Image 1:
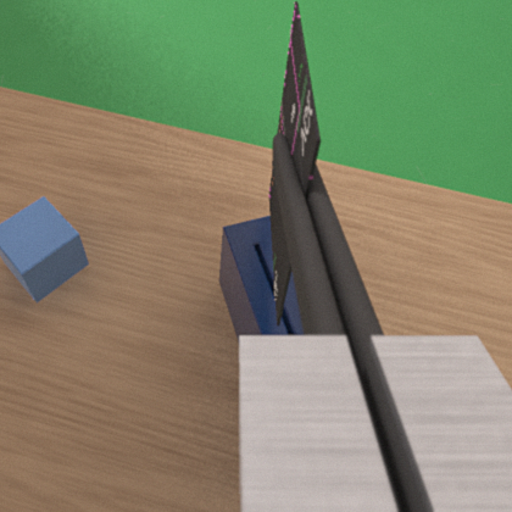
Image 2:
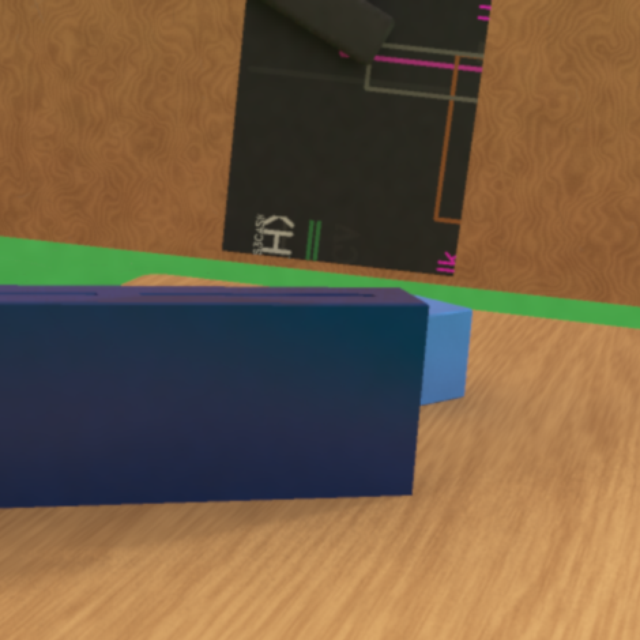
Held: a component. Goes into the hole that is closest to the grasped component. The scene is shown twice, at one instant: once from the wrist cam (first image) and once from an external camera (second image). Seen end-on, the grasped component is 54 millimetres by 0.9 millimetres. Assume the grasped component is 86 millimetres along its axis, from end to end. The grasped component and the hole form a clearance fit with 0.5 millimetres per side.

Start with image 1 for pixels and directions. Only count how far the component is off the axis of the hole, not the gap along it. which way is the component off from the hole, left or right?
left

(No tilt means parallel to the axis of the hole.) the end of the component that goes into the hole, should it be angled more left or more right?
left

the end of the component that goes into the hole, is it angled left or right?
right

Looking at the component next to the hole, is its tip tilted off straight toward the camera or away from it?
Its tip is tilted off toward the camera.

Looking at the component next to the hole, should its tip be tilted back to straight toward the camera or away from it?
Its tip should be tilted back away from the camera.

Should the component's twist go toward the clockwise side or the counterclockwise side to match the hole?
counterclockwise

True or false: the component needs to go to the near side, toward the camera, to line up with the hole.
True

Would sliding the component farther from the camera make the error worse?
Yes

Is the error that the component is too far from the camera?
Yes
